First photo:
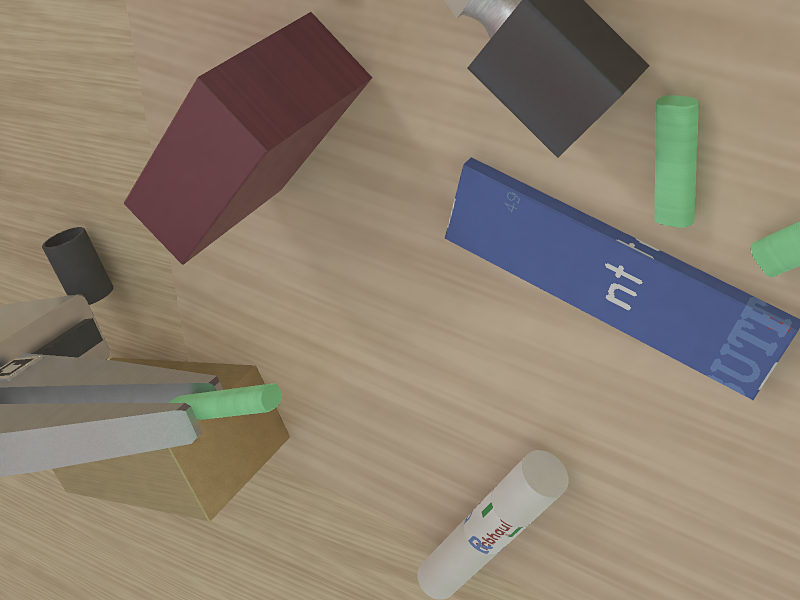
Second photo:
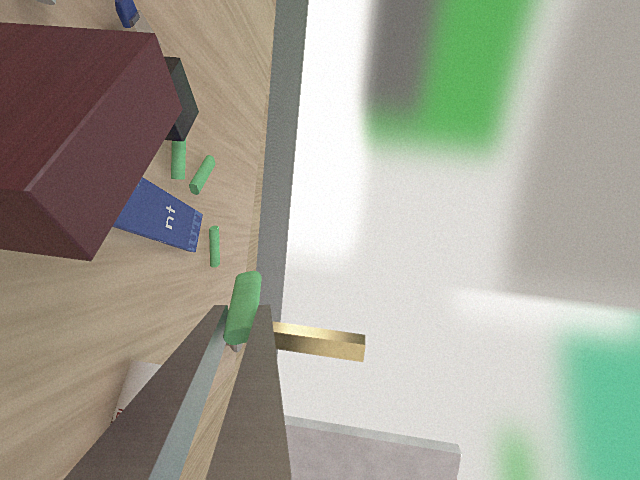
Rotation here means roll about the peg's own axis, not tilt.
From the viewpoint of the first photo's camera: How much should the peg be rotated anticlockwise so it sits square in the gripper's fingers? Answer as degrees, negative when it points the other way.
10.6
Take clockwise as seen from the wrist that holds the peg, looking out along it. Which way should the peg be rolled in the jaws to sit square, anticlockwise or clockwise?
clockwise
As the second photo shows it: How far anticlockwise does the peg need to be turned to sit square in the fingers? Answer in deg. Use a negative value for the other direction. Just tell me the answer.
-10.6
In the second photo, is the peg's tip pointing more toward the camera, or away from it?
away
